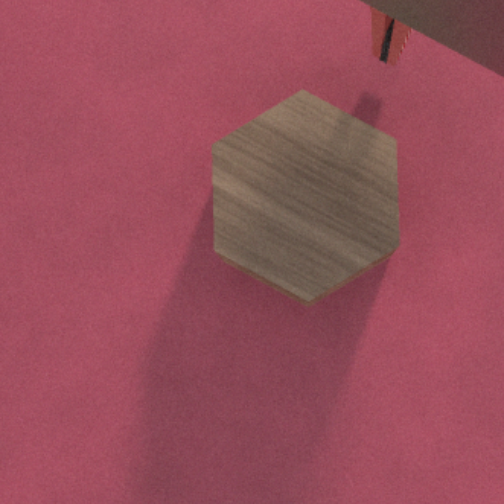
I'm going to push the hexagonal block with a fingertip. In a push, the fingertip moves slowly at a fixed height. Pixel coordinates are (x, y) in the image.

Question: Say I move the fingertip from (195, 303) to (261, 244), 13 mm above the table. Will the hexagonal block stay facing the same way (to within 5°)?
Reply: Yes
